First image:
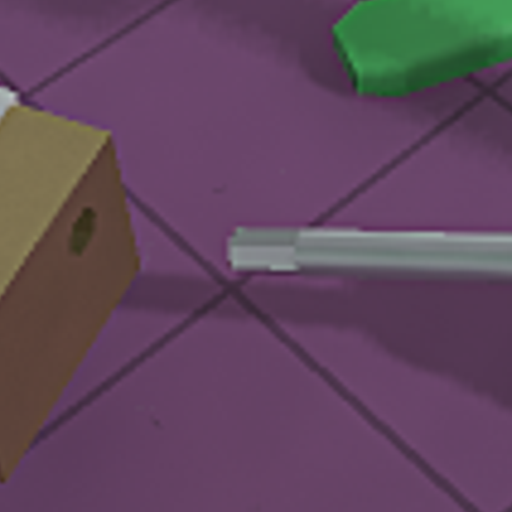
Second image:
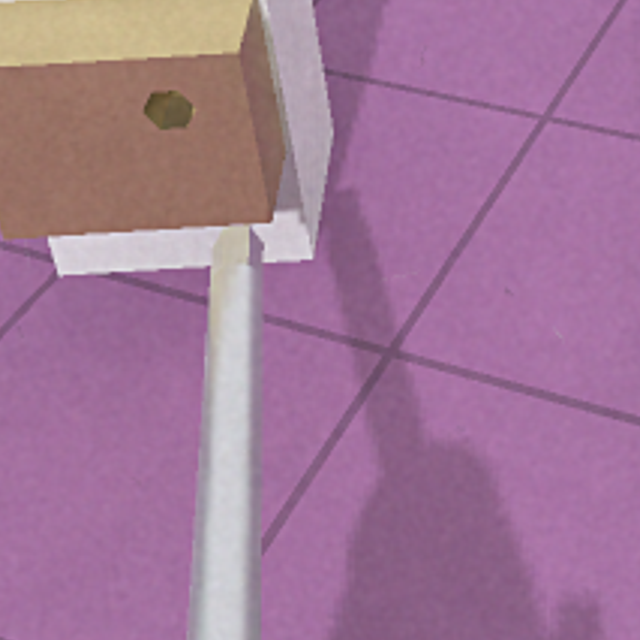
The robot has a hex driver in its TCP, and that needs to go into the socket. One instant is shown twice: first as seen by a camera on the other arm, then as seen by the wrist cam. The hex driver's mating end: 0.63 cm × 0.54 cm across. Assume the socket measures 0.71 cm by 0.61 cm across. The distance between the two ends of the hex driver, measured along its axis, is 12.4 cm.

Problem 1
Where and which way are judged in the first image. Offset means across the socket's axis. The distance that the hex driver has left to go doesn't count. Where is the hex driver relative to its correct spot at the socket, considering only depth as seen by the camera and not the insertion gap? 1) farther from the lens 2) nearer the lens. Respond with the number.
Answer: 1
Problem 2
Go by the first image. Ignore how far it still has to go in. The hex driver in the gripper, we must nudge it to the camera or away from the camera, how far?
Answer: To the camera, 12.9 mm.
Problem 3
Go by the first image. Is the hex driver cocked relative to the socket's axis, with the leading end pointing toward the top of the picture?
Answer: No
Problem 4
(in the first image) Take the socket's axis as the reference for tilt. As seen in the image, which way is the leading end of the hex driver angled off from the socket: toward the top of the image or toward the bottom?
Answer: bottom
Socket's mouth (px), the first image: [82, 231]
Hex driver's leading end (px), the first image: [236, 250]
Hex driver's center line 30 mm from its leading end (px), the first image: [444, 257]
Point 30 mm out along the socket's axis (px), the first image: [285, 297]
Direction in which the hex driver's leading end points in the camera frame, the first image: [-0.94, 0.05, 0.34]
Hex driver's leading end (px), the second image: [238, 244]
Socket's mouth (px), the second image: [169, 110]
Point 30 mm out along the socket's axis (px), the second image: [119, 271]
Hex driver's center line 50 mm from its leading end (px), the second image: [228, 510]
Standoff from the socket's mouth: 16.8 mm
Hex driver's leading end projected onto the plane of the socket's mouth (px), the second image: [257, 157]
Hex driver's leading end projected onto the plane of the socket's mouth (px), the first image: [128, 216]
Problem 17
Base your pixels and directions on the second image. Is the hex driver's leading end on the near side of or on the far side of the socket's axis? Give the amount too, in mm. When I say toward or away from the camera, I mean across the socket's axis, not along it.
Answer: Far side, 4.6 mm
